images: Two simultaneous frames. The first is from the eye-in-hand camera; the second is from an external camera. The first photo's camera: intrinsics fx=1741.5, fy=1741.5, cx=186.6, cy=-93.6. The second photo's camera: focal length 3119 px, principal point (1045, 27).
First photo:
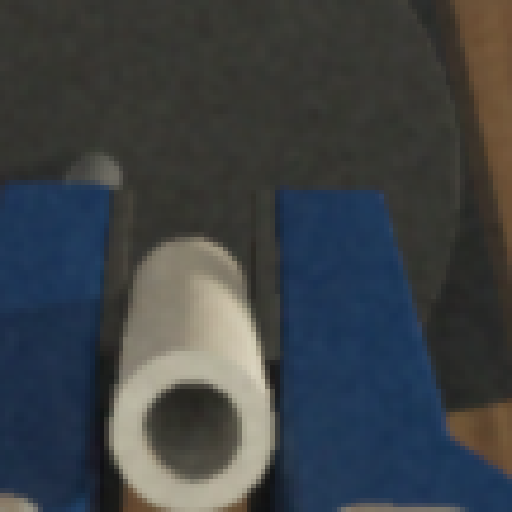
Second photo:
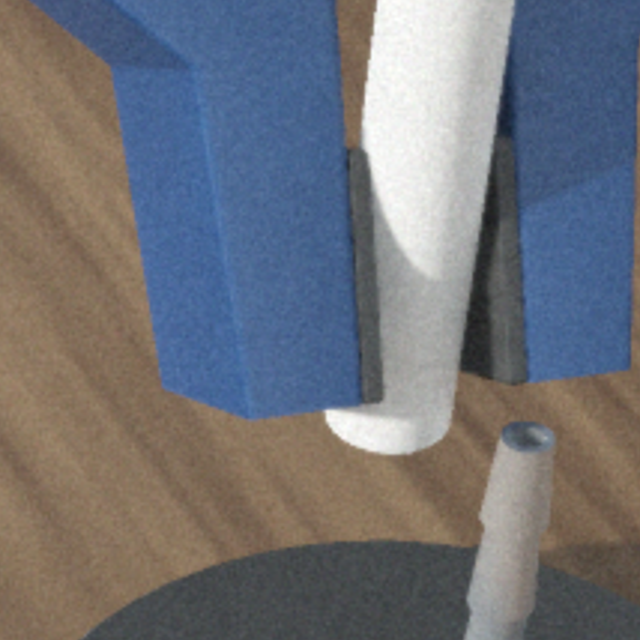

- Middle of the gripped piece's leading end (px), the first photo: (188, 295)
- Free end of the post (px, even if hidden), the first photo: (70, 239)
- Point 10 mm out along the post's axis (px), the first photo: (59, 268)
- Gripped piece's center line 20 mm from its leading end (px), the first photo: (190, 360)
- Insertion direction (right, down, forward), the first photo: [0.01, 0.01, 1.00]
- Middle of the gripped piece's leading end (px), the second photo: (387, 418)
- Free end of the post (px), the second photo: (527, 437)
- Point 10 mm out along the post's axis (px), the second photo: (548, 309)
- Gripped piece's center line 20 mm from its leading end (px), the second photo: (423, 158)
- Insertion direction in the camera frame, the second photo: [-0.21, 0.87, 0.45]
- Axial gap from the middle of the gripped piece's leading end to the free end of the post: 0 mm
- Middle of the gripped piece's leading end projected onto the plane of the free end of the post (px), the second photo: (387, 421)
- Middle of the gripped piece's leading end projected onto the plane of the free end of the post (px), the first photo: (188, 294)

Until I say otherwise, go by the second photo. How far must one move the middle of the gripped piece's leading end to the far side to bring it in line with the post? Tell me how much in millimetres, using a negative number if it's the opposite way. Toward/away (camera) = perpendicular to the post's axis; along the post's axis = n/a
0

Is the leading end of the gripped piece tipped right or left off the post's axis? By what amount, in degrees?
0 degrees

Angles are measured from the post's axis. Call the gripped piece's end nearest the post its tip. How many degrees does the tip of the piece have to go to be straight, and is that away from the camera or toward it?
2°, toward the camera

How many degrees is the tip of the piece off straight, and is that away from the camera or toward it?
2°, away from the camera

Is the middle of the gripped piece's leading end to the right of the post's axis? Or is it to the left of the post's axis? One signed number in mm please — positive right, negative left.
-9

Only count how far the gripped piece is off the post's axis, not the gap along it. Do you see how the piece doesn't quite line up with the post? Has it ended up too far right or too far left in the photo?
It's ended up too far left.

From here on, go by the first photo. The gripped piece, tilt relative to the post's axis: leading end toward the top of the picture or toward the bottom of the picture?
Down
